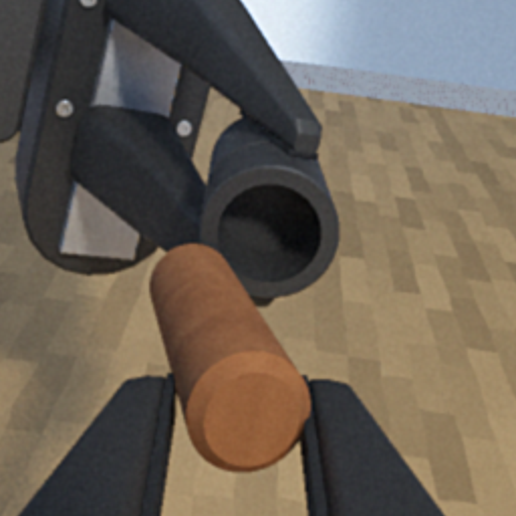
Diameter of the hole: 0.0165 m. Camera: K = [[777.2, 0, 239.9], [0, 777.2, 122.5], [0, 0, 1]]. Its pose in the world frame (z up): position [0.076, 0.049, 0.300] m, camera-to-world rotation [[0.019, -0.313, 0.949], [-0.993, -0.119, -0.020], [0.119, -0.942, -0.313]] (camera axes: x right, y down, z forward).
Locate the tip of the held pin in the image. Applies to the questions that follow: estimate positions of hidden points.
(189, 282)
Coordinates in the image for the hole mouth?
(269, 233)
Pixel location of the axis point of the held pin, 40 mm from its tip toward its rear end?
(241, 395)
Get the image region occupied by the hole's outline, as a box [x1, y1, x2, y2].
[217, 184, 321, 282]
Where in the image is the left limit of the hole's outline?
(217, 231)
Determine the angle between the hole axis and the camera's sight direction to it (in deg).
20.4 degrees
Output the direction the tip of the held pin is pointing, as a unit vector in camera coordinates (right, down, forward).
[-0.20, -0.11, 0.97]
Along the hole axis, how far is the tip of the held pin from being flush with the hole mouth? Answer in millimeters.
1.7 mm
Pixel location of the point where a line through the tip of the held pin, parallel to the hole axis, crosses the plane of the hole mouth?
(190, 277)
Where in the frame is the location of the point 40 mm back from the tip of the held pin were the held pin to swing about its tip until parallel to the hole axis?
(164, 434)
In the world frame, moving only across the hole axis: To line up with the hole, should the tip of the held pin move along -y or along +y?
-y
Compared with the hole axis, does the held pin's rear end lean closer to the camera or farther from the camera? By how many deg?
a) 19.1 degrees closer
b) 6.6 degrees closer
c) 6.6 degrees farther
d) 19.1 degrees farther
b
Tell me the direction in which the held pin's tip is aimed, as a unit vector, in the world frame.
[0.95, 0.19, -0.23]
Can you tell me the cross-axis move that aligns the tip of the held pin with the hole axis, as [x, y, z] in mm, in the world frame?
[0.9, -11.6, 8.9]
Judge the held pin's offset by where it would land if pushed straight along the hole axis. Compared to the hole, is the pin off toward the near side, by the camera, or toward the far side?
Toward the far side, 8.1 mm.
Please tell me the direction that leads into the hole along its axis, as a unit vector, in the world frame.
[0.99, 0.00, -0.11]
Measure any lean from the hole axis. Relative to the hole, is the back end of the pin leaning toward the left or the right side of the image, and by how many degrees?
Toward the right side, 11.7 degrees
